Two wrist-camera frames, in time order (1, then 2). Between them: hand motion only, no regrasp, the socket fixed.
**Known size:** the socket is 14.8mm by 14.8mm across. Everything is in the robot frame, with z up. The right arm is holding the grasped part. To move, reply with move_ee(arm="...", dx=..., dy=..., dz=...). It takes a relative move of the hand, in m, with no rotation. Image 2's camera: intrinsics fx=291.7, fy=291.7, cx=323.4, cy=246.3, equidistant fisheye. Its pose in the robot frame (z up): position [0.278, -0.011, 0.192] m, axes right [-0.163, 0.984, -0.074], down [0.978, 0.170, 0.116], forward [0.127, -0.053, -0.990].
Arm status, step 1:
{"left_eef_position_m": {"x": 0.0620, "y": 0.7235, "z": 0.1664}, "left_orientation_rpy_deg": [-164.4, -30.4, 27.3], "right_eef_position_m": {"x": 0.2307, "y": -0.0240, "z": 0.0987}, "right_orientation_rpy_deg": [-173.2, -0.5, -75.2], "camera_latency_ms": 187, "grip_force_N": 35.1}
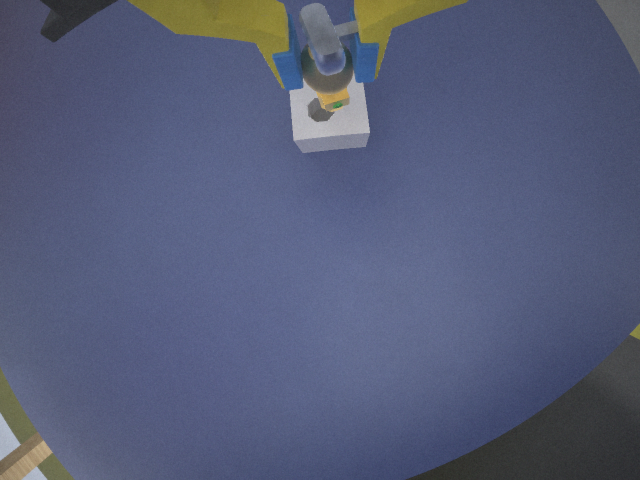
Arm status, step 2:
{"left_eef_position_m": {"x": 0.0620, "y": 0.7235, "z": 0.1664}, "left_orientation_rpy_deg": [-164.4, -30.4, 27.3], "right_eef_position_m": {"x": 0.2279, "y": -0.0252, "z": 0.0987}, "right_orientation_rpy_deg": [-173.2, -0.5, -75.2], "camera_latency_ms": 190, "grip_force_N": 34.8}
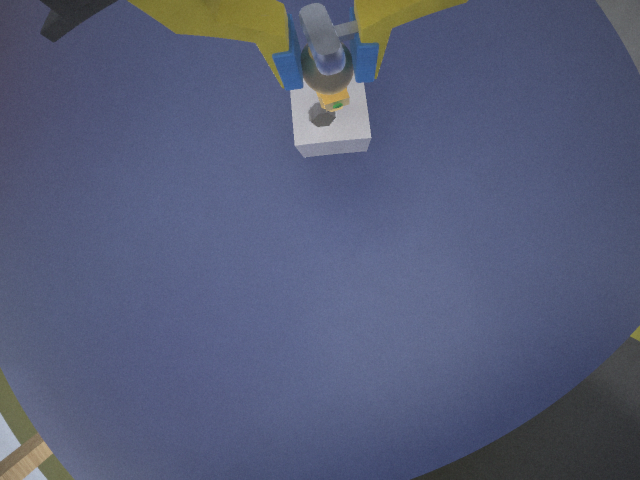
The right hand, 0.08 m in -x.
move_ee(arm="right", dx=-0.0800, dy=0.0000, dz=0.0000)

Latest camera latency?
190 ms
